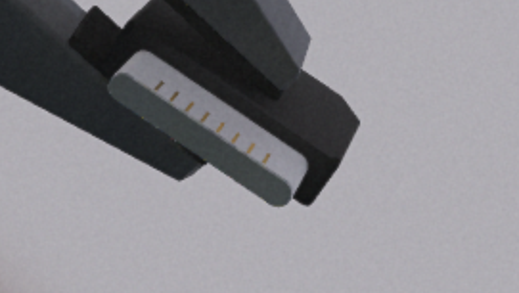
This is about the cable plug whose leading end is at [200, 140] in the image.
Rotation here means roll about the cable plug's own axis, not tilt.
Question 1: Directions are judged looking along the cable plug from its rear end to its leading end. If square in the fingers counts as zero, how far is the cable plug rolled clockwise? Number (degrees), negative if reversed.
12
